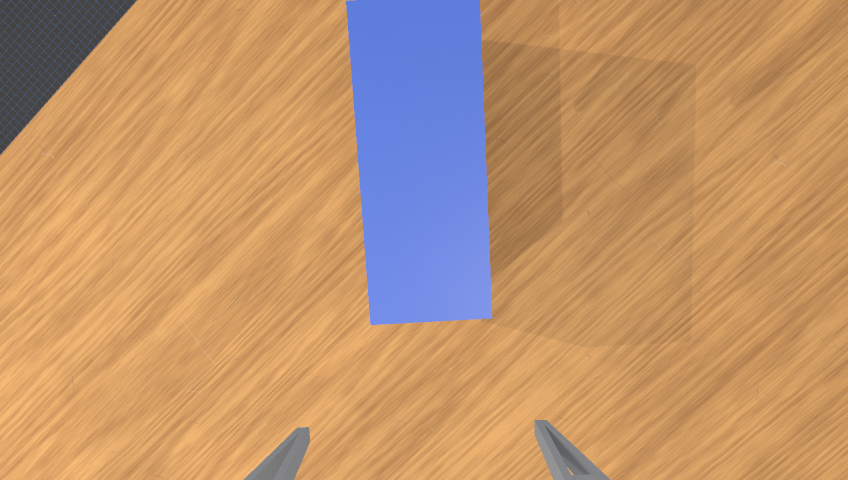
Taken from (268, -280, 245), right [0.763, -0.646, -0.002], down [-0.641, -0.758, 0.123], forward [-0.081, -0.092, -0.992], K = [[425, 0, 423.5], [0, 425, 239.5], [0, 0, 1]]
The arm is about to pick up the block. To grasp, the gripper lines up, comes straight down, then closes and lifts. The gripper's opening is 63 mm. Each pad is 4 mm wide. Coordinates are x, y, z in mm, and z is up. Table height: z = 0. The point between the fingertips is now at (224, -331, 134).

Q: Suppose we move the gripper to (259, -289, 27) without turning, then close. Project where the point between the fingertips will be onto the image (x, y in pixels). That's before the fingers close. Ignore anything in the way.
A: (422, 213)

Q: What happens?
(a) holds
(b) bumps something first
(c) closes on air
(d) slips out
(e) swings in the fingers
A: a
